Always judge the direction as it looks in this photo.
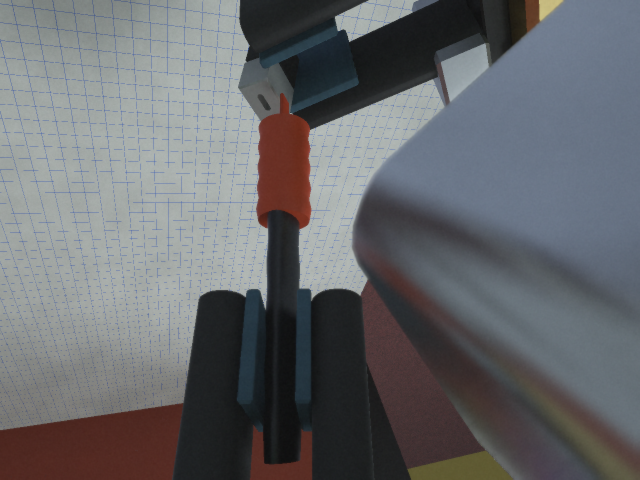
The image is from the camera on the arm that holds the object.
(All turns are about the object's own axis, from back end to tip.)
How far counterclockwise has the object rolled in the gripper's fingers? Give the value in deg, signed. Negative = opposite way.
16

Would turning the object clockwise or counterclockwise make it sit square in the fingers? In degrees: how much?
clockwise, 16°

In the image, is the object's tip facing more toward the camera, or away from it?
away
